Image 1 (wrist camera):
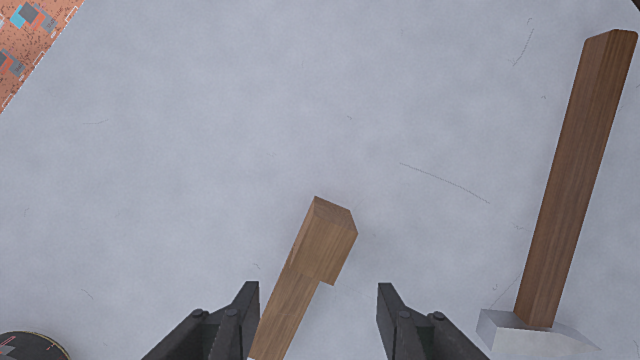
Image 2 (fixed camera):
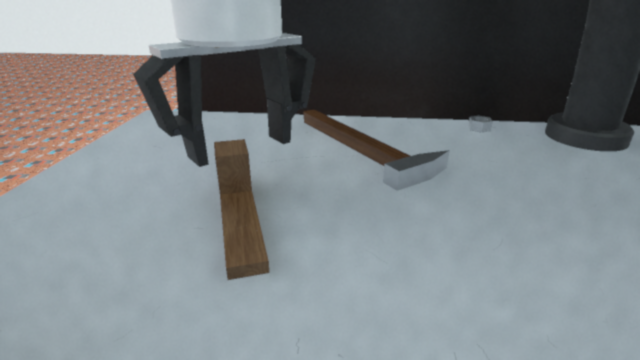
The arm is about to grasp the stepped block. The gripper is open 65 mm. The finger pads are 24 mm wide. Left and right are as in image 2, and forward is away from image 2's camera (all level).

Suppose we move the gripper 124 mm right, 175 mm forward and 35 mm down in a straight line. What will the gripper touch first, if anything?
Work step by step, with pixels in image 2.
Path of the gripper's tip: (241, 149) to (369, 121)
Height above the table: 53 mm to 18 mm
After 48 mm, a finger hits the stepped block at (247, 148).
Answer: The stepped block
